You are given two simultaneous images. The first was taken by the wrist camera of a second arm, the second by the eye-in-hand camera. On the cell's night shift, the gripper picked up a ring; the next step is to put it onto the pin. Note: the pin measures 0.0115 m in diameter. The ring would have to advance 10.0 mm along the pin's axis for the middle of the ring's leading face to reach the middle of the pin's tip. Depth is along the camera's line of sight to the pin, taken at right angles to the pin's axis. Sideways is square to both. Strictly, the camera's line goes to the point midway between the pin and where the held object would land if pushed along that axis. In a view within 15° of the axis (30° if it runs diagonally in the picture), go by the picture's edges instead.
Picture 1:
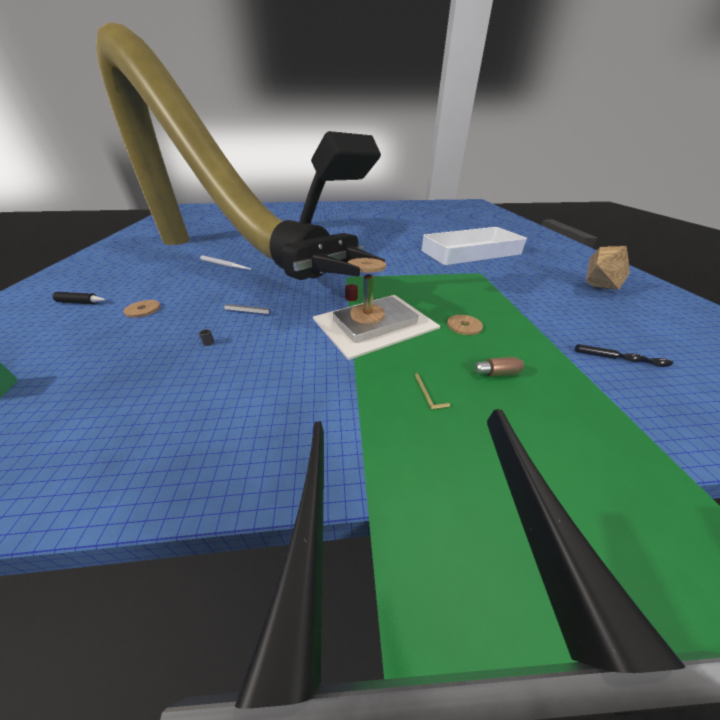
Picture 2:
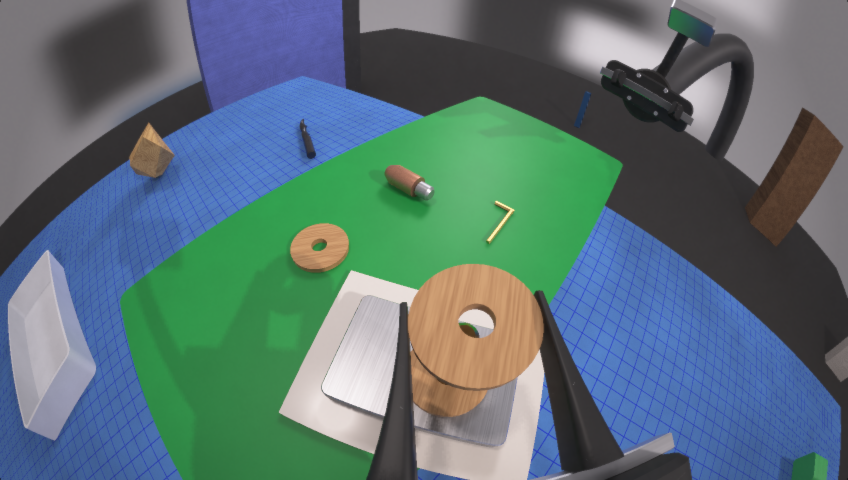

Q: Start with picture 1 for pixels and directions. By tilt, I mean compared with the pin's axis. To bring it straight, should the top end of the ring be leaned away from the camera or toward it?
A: Lean it 5.2 degrees toward the camera.
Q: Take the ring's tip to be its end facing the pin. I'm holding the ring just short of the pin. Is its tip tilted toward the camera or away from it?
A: Toward the camera.
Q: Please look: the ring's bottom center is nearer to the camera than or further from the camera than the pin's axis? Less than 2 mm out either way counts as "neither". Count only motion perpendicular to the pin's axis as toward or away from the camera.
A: neither
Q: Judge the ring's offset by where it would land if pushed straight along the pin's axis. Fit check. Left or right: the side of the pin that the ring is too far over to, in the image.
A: Left
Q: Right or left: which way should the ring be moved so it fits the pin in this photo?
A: right
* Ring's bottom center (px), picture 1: (366, 267)
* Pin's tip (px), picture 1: (368, 275)
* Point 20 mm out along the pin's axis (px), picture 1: (368, 258)
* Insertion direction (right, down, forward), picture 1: [0.00, 0.78, 0.63]
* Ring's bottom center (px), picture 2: (475, 325)
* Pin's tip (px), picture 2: (464, 334)
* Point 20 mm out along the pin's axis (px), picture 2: (476, 306)
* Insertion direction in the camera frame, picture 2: [-0.06, 0.67, 0.74]
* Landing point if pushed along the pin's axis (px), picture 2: (469, 338)
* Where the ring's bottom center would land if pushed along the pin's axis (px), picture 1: (366, 275)
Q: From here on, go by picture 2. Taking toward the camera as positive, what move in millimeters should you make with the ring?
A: -0.6 mm
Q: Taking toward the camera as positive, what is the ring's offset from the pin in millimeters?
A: 0.6 mm
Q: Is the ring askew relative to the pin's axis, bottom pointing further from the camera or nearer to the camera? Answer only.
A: Further
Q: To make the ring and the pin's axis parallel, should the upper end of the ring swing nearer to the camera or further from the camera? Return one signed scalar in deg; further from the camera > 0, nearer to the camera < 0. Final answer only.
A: 4.4
